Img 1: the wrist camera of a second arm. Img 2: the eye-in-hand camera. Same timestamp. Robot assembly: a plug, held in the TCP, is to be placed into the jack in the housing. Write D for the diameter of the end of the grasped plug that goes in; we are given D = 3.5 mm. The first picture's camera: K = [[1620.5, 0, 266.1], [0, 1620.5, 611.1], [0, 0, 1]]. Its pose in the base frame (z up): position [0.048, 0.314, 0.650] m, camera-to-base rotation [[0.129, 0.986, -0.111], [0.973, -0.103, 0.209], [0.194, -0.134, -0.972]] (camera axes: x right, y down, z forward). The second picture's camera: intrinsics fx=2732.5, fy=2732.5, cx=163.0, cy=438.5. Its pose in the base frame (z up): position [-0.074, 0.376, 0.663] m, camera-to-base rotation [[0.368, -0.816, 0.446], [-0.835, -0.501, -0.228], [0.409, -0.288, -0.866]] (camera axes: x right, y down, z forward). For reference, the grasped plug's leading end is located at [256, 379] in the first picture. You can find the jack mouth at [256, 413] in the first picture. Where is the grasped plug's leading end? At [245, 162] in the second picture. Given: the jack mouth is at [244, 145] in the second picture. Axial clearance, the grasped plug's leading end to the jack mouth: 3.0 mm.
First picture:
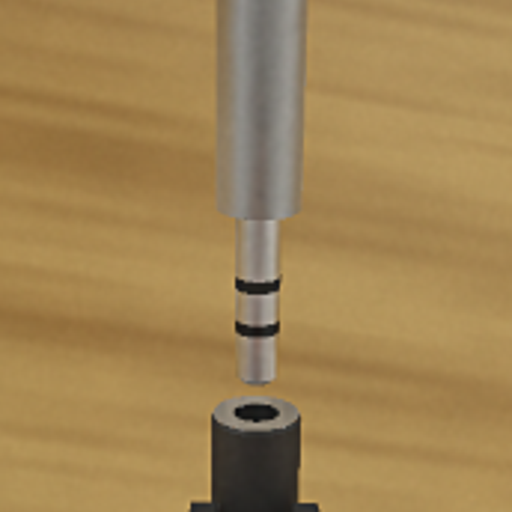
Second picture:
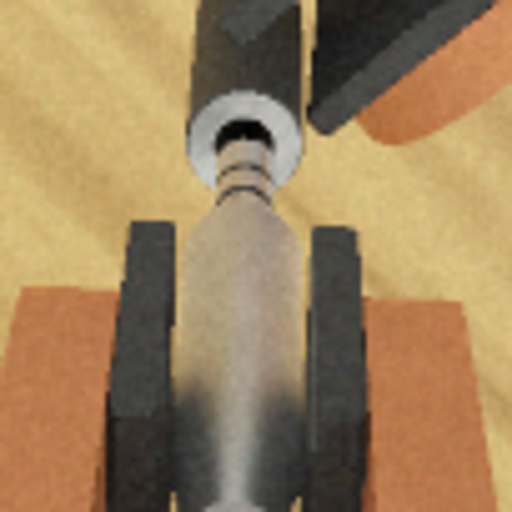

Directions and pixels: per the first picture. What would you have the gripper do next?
It's lined up and straight, so slide it straight in.
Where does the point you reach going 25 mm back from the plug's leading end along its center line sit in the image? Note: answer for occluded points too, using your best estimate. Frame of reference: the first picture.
[261, 56]
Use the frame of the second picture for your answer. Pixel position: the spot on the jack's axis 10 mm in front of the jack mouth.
[242, 209]
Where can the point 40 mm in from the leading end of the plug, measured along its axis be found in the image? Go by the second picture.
[235, 478]
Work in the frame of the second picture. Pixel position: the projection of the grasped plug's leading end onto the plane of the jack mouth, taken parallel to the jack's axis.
[246, 144]
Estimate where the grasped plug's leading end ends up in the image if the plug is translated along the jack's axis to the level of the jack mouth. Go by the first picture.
[255, 413]
